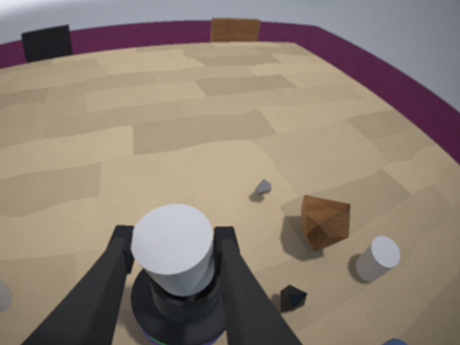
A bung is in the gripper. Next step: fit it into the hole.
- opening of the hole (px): (186, 272)
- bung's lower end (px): (184, 269)
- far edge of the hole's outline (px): (188, 245)
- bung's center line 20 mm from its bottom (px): (176, 250)
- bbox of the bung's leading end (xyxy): [156, 244, 214, 295]
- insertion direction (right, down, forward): [-0.04, 0.79, 0.61]
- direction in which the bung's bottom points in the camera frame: [0.17, 0.78, 0.60]
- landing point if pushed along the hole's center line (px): (184, 272)
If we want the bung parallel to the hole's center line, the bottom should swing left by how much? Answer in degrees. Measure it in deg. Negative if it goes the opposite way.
12
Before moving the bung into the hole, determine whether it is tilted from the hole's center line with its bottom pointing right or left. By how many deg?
12 degrees right
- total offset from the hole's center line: 1.0 mm
